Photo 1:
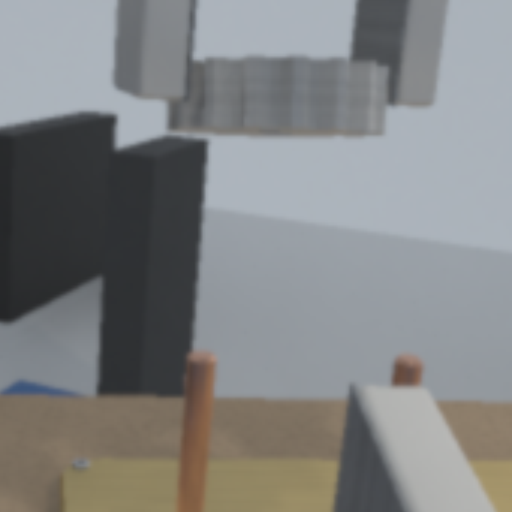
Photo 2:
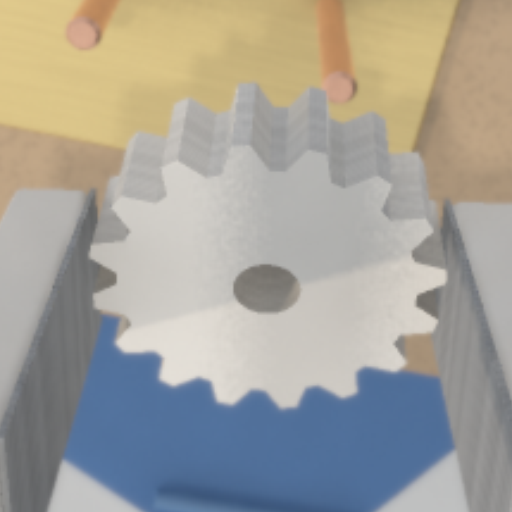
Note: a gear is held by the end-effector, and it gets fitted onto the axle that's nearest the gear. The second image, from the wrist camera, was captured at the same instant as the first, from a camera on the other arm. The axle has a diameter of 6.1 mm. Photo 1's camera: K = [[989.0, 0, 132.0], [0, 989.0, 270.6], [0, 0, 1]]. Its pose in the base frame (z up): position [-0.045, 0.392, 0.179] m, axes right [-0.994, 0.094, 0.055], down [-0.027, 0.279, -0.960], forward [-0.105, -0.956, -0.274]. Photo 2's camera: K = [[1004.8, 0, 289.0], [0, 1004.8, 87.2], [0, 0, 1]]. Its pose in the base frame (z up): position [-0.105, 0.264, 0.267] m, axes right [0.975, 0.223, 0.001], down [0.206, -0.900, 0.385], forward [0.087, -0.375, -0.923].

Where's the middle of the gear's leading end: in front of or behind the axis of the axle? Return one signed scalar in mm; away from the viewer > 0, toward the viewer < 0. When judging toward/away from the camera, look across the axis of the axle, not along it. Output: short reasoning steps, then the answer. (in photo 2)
Photo 2: leading end at [270, 220], axle at [339, 89]
Photo 1: leading end at [274, 132], axle at [202, 353]
Let g be the gap along the axis, d the offset away from photo 2's camera, and s the offset to the right in photo 2
s ≈ -11.1 mm
In photo 2 it looks 15.8 mm out along the axis: 0.39 g + 0.92 d + 0.08 s = 15.8
In photo 1 it looks 44.9 mm out along the axis: 0.94 g + 0.31 d - 0.16 s = 44.9
Solving: g = 46.4 mm, d = -1.5 mm
Answer: -1.5
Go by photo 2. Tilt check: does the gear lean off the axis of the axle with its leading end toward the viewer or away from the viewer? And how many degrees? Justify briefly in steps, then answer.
Leading end at [270, 220]
10 mm back along its center line: [267, 274]
If it were straight, that would be at [269, 262]
The difference has a component of 12.8 px away from the viewer
At about 7.04 px/mm, that's 12.8 / 7.04 = 1.8 mm
Its rear end leans asin(1.8 / 10) = 10° that way, so its leading end points toward the viewer
Answer: 10° toward
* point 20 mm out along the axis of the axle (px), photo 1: [209, 261]
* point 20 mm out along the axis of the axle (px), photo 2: [345, 139]
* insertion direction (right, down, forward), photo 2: [0.00, -0.38, 0.92]
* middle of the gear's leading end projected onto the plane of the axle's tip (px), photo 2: [275, 83]
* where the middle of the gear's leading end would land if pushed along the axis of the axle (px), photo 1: [253, 352]
